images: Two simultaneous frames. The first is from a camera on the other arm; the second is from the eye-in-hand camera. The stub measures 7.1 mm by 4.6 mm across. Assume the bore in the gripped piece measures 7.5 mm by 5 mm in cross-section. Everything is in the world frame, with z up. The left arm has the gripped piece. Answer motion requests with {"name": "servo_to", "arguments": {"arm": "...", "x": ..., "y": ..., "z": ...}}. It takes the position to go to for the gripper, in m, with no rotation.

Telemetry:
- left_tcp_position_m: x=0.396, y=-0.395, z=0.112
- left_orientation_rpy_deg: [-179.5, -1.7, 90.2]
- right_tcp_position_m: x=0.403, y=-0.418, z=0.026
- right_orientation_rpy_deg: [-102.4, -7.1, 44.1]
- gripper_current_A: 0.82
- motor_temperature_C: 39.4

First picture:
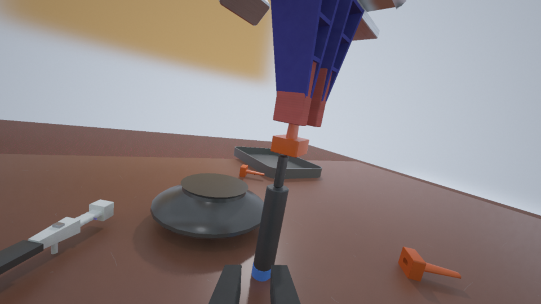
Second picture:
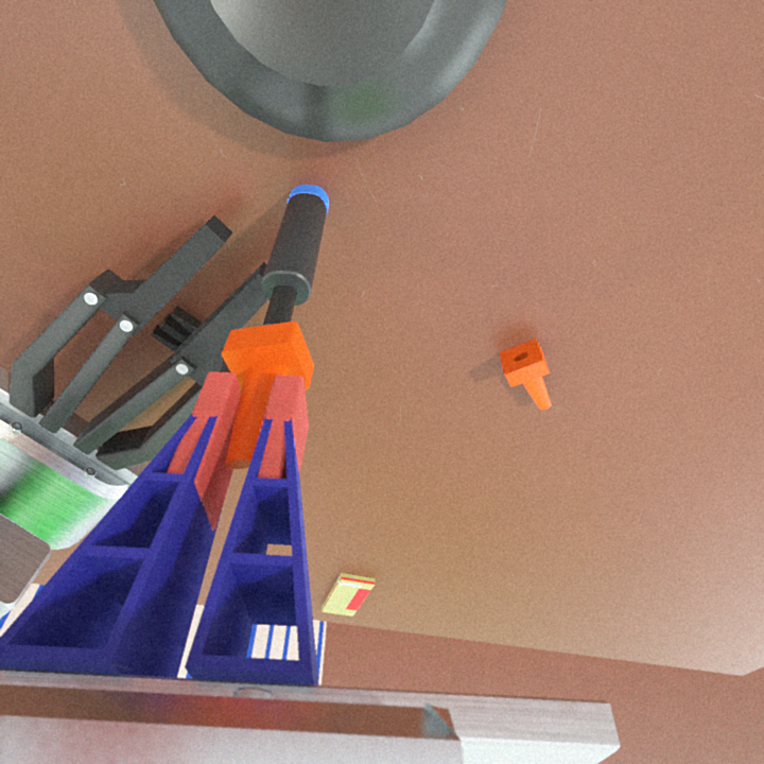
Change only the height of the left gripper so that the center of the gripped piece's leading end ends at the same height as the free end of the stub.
{"name": "servo_to", "arguments": {"arm": "left", "x": 0.396, "y": -0.395, "z": 0.110}}
